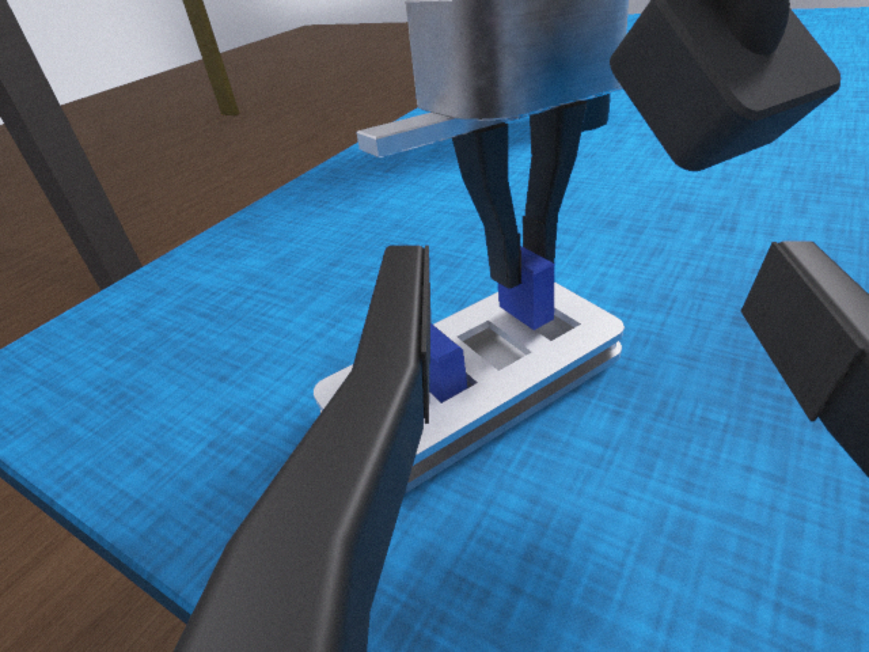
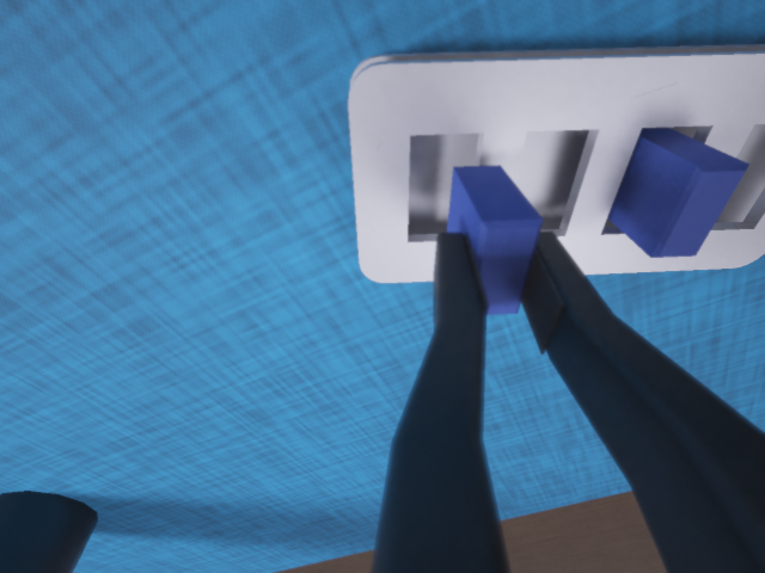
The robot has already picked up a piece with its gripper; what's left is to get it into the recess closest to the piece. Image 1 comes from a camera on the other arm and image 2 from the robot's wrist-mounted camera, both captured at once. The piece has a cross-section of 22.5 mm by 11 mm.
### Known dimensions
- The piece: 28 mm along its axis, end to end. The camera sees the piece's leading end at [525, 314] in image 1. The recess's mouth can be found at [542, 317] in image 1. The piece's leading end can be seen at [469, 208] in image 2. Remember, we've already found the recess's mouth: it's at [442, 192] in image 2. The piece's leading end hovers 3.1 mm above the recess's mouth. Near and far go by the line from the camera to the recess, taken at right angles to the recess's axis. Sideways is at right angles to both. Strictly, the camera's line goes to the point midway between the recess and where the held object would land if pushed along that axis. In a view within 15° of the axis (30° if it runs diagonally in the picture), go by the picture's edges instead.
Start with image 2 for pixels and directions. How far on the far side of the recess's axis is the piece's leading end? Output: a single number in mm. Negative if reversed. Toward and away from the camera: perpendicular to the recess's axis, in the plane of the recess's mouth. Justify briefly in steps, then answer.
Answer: Image 2: leading end at [469, 208], recess at [442, 192]
Image 1: leading end at [525, 314], recess at [542, 317]
Let g be the gap along the axis, d the offset away from image 2's camera, and s the offset to the right in image 2
s ≈ 4.5 mm
In image 2 it looks 6.3 mm out along the axis: 0.45 g + 0.89 d - 0.05 s = 6.3
In image 1 it looks 1.1 mm out along the axis: 0.8 g + 0.21 d - 0.56 s = 1.1
Solving: g = 3.0 mm, d = 5.8 mm
Answer: 5.8
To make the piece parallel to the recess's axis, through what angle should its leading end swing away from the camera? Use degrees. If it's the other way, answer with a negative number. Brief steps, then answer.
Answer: If it were straight, the piece would be seen about 30° from end-on
It's seen about 30° from end-on
Its tail end leans 30 - 30 = 0°
Answer: 0
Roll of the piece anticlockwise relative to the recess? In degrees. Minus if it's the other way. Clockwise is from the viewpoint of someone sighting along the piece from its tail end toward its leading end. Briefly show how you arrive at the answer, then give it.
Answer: Across its leading end, its midline runs from [451, 209] to [487, 207]
Matched to the recess, that would run from [451, 209] to [487, 207]
So it's rolled about 0°
Answer: 0
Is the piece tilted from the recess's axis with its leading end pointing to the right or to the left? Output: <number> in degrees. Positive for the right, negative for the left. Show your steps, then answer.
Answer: Leading end at [469, 208]
20 mm back along its center line: [491, 251]
If it were straight, that would be at [491, 251]
The difference has a component of 0.0 px to the right
At about 4.97 px/mm, that's 0.0 / 4.97 = 0.0 mm
Its tail end leans asin(0.0 / 20) = 0° that way
Answer: 0
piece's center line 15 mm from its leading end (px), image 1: [525, 285]
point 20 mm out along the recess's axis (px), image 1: [542, 277]
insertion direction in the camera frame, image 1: [0.12, 0.79, 0.60]
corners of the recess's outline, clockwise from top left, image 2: [410, 135], [484, 132], [468, 240], [407, 242]
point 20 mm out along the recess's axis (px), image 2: [458, 232]
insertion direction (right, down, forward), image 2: [-0.05, -0.62, 0.78]
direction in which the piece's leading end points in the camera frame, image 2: [-0.05, -0.62, 0.78]
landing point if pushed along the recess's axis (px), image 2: [467, 203]
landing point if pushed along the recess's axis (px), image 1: [526, 320]
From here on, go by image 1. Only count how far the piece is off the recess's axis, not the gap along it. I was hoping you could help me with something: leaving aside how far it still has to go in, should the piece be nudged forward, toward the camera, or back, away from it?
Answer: back
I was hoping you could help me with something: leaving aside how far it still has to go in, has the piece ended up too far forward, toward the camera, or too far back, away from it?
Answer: forward
